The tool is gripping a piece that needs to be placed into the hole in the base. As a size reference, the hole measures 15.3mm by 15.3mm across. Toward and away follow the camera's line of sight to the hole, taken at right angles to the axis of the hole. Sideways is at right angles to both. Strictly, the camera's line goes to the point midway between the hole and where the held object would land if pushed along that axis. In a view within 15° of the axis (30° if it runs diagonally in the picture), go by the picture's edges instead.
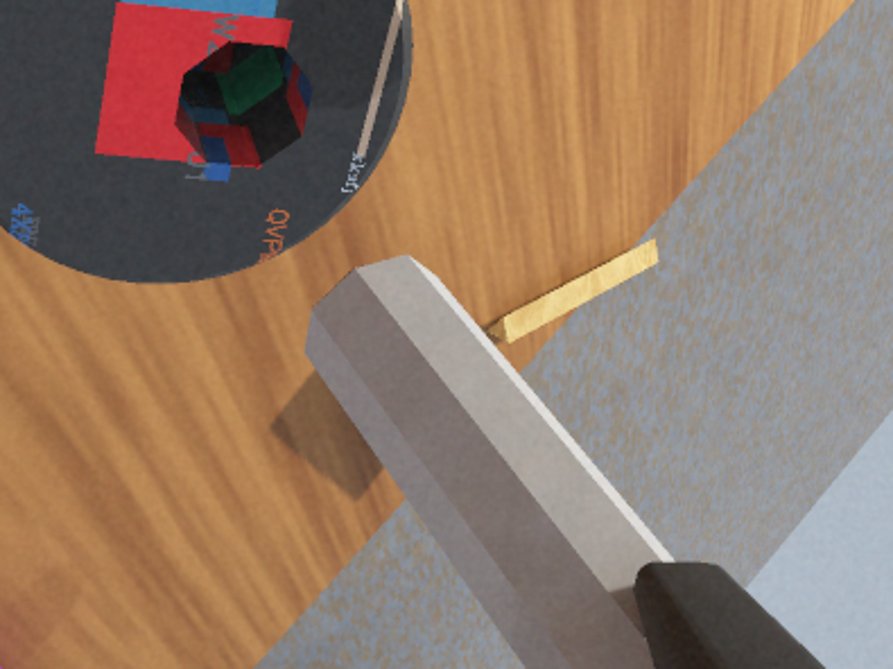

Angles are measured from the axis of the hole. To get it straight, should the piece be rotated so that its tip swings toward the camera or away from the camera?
Away from the camera
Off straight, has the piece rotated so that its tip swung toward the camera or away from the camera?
Toward the camera
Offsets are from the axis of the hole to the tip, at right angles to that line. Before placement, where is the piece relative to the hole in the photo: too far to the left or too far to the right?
It's too far to the right.
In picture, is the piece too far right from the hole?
Yes
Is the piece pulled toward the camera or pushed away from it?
pushed
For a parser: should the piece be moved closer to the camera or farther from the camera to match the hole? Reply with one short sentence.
It should be moved closer to the camera.
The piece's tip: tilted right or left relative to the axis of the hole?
Left
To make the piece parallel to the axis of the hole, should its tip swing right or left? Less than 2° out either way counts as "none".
Right
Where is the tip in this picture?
[367, 310]
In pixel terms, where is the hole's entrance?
[243, 105]
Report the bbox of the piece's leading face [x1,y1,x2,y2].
[307, 257, 425, 359]
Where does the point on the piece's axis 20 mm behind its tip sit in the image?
[473, 449]
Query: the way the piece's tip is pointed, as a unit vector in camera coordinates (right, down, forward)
[-0.38, -0.65, 0.65]
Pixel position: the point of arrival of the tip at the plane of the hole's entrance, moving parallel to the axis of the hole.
[311, 172]
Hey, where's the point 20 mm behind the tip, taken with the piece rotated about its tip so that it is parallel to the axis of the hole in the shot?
[416, 432]
